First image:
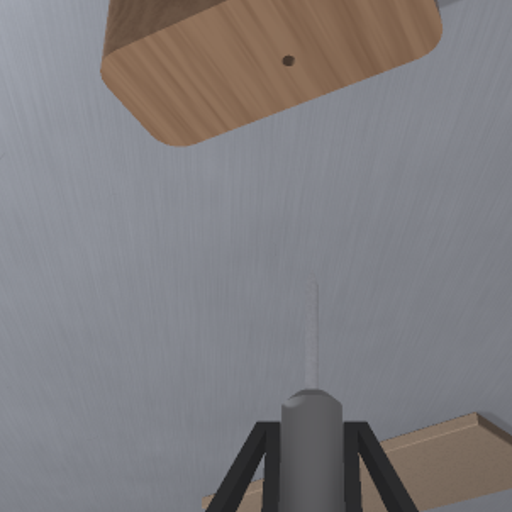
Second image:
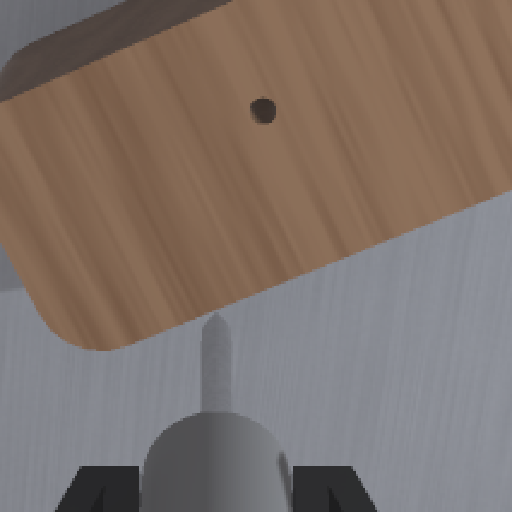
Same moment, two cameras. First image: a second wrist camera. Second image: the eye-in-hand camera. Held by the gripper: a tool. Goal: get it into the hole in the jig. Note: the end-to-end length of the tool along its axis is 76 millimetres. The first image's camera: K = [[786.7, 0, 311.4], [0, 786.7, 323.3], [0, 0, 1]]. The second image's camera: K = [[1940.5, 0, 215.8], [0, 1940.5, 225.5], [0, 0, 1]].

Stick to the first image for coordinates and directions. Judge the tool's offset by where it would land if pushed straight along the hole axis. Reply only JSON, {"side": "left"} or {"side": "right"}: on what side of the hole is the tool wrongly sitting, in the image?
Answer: {"side": "right"}
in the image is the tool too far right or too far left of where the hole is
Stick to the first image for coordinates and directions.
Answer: too far right
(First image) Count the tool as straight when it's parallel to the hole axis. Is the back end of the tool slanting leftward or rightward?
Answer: It slants leftward.
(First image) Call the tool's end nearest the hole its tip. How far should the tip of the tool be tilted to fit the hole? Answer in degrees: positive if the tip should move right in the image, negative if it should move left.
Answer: -3°
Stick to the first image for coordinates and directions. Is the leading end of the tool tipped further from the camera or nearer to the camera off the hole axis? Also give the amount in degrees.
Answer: 0°
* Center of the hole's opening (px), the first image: (288, 60)
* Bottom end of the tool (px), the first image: (311, 269)
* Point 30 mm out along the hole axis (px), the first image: (293, 166)
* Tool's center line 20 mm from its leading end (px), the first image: (311, 368)
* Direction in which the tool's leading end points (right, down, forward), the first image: [0.00, -0.86, 0.51]
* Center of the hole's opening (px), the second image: (263, 111)
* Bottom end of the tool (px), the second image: (216, 314)
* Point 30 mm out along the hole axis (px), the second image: (255, 211)
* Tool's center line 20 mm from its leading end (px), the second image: (216, 428)
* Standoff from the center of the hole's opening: 54.5 mm
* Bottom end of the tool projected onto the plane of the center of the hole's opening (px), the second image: (239, 107)
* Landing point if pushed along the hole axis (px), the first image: (300, 61)
